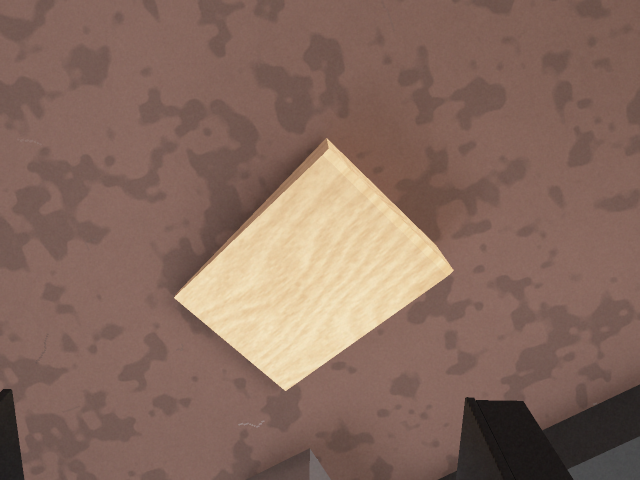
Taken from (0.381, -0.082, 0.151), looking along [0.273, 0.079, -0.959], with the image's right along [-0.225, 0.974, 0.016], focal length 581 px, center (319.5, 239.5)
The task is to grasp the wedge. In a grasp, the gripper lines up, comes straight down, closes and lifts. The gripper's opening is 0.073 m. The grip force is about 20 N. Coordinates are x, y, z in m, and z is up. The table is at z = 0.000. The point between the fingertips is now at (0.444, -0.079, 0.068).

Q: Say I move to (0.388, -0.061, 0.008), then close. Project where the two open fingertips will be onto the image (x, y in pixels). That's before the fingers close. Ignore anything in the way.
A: (235, 111) and (536, 120)

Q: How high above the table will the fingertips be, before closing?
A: 0.008 m

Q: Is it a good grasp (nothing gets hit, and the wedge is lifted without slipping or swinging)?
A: No
